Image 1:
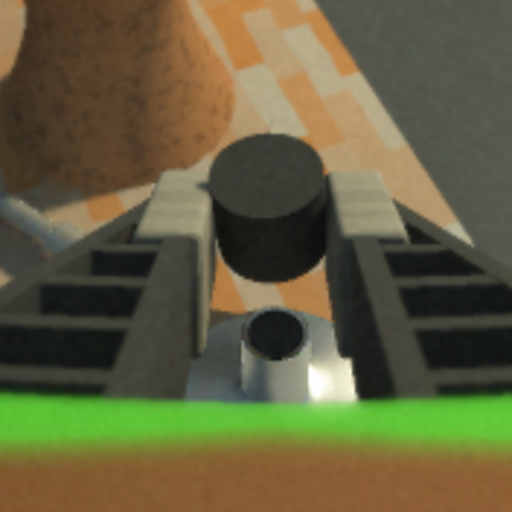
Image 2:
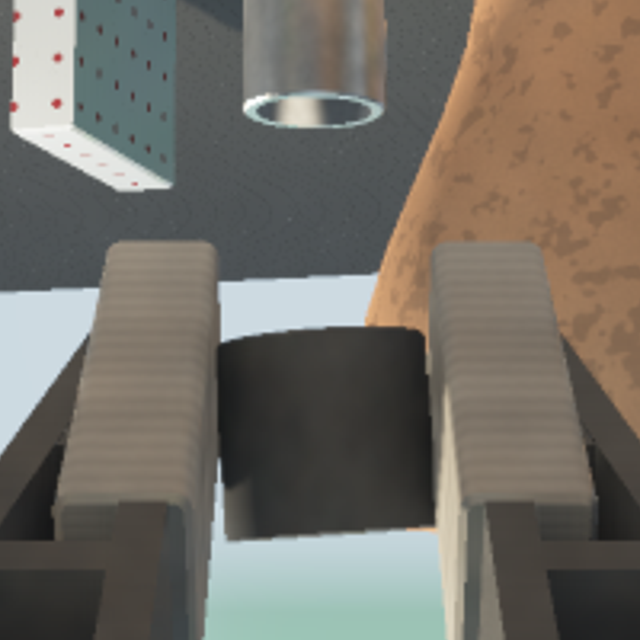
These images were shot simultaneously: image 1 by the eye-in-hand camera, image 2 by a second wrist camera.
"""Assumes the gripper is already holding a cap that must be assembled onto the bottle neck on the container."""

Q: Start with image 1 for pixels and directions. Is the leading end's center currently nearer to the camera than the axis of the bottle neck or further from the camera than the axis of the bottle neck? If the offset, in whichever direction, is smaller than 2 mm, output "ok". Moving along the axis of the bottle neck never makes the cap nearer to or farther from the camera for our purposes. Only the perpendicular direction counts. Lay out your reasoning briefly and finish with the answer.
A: Image 1: leading end at [273, 241], bottle neck at [275, 332]
Image 2: leading end at [318, 339], bottle neck at [314, 111]
Let g be the gap along the axis, d the offset away from image 1's camera, and s the offset to the right in image 1
s ≈ -0.4 mm
In image 1 it looks 13.3 mm out along the axis: 0.55 g + 0.84 d = 13.3
In image 2 it looks 17.0 mm out along the axis: 0.97 g + 0.25 d = 17.0
Solving: g = 16.2 mm, d = 5.2 mm
Answer: further

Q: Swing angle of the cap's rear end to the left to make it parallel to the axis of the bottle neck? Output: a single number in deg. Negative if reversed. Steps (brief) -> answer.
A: Leading end at [273, 241]
10 mm back along its center line: [268, 196]
If it were straight, that would be at [273, 197]
The difference has a component of 5.1 px to the left
At about 7.24 px/mm, that's 5.1 / 7.24 = 0.7 mm
Its rear end leans asin(0.7 / 10) = 4° that way, so its leading end points to the right
Answer: -4
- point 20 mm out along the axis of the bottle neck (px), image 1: [276, 254]
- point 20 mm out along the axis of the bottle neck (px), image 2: [313, 382]
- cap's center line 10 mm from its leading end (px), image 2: [328, 473]
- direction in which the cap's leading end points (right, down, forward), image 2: [-0.07, -0.99, 0.14]
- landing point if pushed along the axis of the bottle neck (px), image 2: [319, 129]
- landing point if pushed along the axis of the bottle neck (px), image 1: [273, 304]
